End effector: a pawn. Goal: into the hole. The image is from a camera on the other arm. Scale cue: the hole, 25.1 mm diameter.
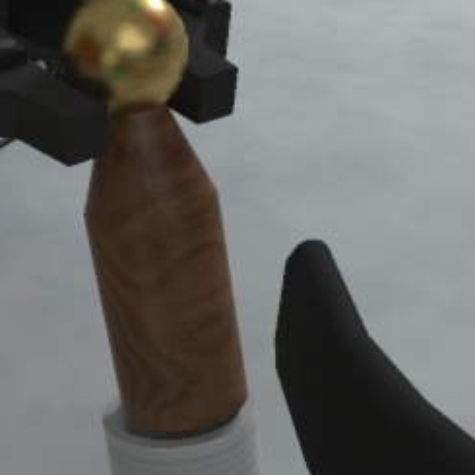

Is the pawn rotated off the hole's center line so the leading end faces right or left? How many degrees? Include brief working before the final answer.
Leading end at (185, 402)
50 mm back along its center line: (142, 157)
If it were straight, that would be at (152, 156)
The difference has a component of 10.3 px left
At about 5.61 px/mm, that's 10.3 / 5.61 = 1.8 mm
Its tail end leans asin(1.8 / 50) = 2° that way, so its leading end points right
=> Right, 2°

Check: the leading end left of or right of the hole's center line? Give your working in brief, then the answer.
Leading end at (185, 402), hole at (177, 408)
Gap along the axis ≈ 1.6 mm
Pushed straight in, it lands at (186, 409)
Its miss has a component of 8.4 px right
Scale that way ≈ 5.06 px/mm
Offset = 8.4 / 5.06 = 1.7 mm
=> Right
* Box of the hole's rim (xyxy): [115, 379, 240, 440]
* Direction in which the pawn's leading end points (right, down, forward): [0.20, 0.91, 0.37]
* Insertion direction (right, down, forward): [0.17, 0.90, 0.40]
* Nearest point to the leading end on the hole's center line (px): (176, 401)
